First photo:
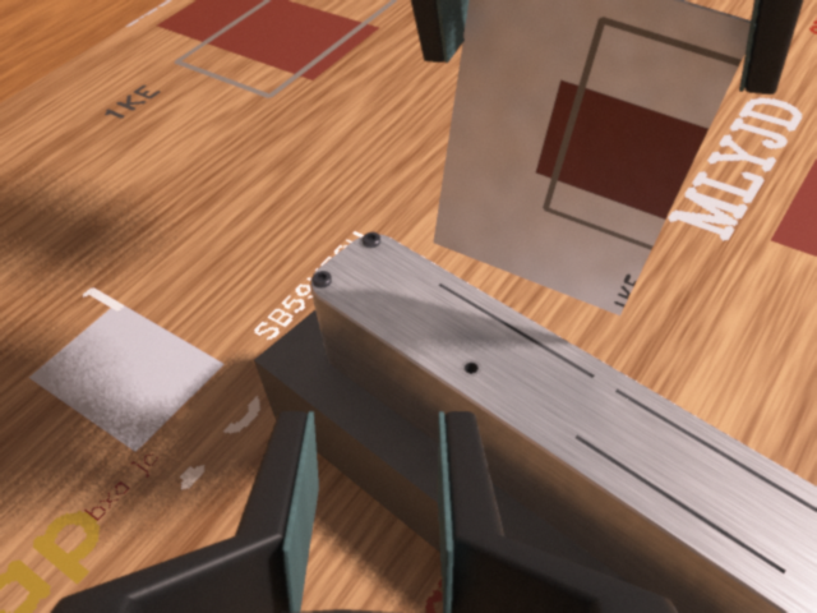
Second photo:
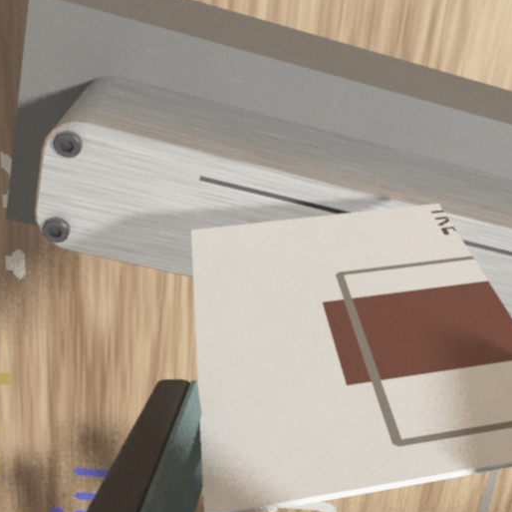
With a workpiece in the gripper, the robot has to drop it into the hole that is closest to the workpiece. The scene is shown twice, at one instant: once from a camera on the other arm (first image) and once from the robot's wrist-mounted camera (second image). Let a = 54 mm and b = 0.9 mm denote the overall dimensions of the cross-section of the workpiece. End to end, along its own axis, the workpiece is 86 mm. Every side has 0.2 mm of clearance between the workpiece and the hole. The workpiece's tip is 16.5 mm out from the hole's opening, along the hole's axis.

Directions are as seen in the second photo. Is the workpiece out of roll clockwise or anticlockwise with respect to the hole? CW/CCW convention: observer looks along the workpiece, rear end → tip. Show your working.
Across its tip, its midline runs from (198, 230) to (432, 205)
Matched to the hole, that would run from (199, 196) to (427, 236)
So it's rolled about 18° anticlockwise
Answer: Anticlockwise
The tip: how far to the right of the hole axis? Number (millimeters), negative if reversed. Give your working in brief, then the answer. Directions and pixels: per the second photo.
Tip at (318, 217), hole at (315, 206)
Gap along the axis ≈ 16.5 mm
Pushed straight in, it lands at (320, 187)
Its miss has a component of 4.1 px to the right
Scale that way ≈ 4.28 px/mm
Offset = 4.1 / 4.28 = 1.0 mm
Answer: 1.0
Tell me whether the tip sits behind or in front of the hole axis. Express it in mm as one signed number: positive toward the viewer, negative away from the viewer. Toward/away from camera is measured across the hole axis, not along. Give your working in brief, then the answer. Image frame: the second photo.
The second photo: tip at (318, 217), hole at (315, 206)
The first photo: tip at (524, 277), hole at (512, 327)
Let g be the gap along the axis, d the offset away from the second photo's camera, and s the offset to the right in the second photo
s ≈ 1.0 mm
In the second photo it looks 2.5 mm out along the axis: 0.42 g + 0.91 d = 2.5
In the first photo it looks 13.7 mm out along the axis: 0.64 g - 0.7 d - 0.31 s = 13.7
Solving: g = 16.5 mm, d = -4.9 mm
Answer: 4.9
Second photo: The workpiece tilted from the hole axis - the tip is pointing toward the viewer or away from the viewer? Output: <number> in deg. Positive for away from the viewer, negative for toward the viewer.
1
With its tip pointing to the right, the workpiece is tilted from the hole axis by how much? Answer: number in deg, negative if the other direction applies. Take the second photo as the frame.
-9
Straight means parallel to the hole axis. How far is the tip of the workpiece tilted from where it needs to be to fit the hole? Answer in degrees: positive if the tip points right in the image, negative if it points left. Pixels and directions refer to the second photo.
-9°
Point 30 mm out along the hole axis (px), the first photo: (515, 252)
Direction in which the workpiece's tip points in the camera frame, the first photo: [-0.08, 0.61, 0.79]
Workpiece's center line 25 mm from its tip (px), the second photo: (337, 271)
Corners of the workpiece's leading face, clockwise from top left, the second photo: (197, 228), (432, 203), (432, 207), (198, 232)
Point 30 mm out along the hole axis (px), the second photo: (311, 267)
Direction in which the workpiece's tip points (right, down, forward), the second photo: [-0.25, -0.46, 0.85]
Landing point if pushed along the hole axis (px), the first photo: (522, 317)
